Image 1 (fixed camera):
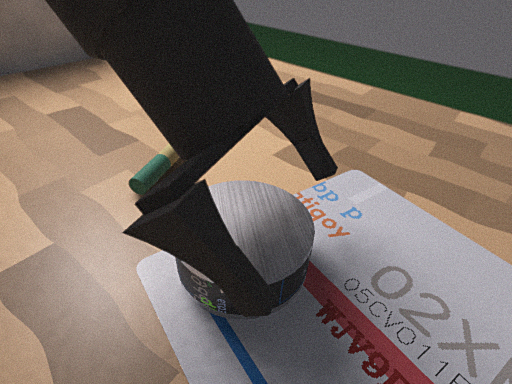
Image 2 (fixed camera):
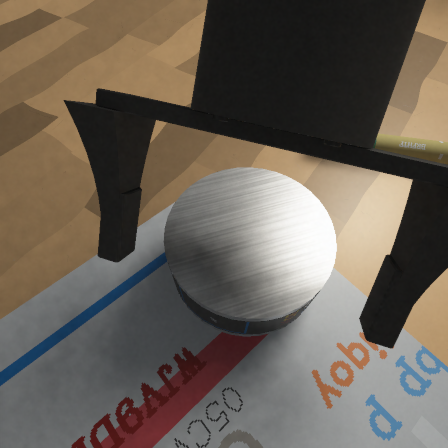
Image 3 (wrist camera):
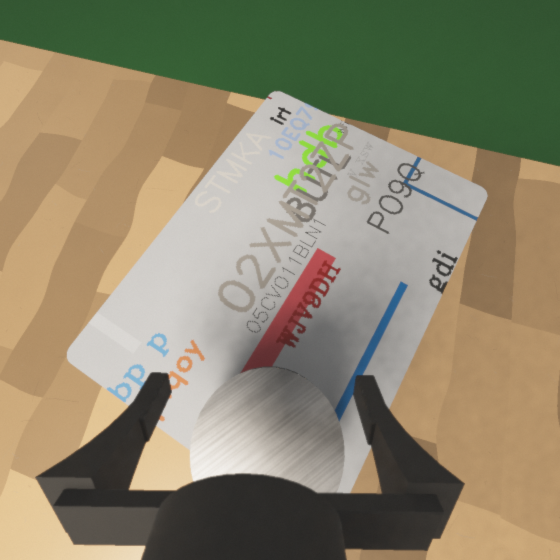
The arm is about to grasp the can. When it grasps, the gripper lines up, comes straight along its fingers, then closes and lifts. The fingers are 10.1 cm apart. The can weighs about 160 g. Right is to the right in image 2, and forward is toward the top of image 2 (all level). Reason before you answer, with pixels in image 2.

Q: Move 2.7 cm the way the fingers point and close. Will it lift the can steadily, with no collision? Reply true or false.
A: Open fingertips: (121, 307) and (339, 381)
Their height above the table: 2.4 cm
Way in: clear.
The fingers overlap it by 2.0 cm from their tips.
They meet a corner or a slope.
That's too steep for friction to hold.
Answer: false
